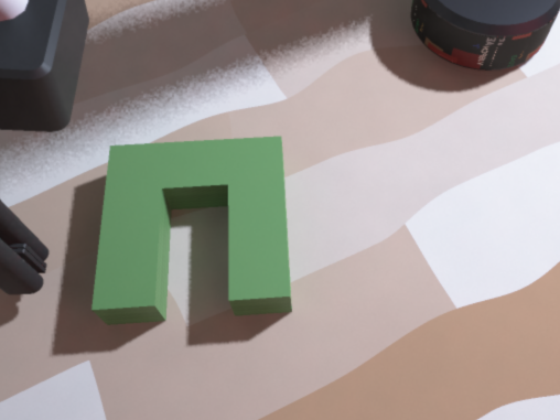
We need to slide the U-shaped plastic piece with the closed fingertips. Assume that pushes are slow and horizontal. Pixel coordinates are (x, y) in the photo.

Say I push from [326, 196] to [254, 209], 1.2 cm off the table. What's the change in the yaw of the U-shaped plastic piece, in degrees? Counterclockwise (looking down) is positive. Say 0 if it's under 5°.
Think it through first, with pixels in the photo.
In the photo, it goes mostly left.
The center of mass is at [198, 217].
The push's line passes through the center of mass.
Pushing left, through the center of mass, slides it with almost no turn.
Answer: 0
